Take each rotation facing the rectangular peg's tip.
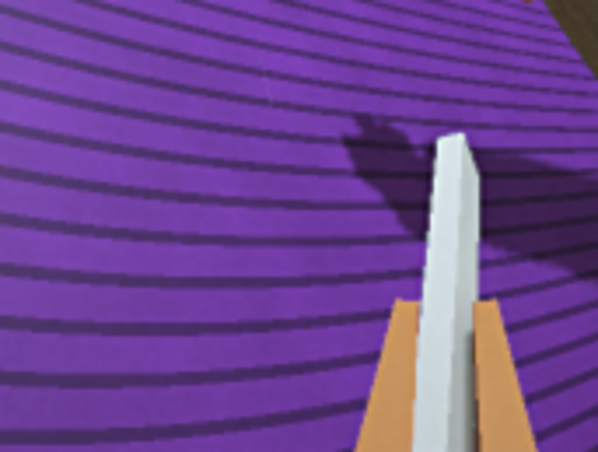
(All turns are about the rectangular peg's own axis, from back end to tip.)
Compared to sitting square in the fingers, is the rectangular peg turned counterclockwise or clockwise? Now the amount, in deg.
16.5° clockwise

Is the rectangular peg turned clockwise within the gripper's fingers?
yes
